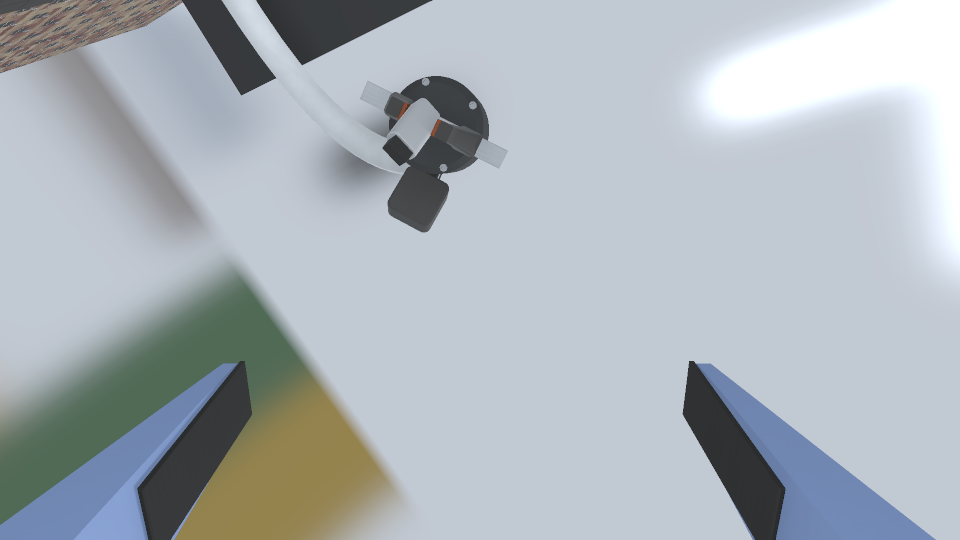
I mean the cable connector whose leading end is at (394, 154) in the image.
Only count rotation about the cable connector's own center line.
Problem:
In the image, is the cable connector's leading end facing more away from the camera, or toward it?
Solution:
Toward
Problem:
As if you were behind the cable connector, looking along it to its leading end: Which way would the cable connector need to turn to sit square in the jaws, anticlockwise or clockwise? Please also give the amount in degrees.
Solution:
30 deg clockwise
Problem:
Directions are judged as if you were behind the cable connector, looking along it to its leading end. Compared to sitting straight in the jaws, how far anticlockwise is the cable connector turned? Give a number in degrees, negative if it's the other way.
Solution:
30
